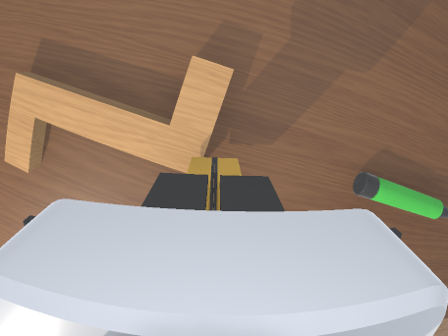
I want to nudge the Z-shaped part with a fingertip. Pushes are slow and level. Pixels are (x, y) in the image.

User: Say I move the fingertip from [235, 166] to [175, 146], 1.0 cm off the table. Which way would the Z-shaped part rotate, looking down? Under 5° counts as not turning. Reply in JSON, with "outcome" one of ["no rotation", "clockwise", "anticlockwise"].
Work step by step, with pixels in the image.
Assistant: In the image, it goes mostly left.
The center of mass is at [100, 118].
The push's line passes through the center of mass.
Pushing left, through the center of mass, slides it with almost no turn.
Answer: {"outcome": "no rotation"}
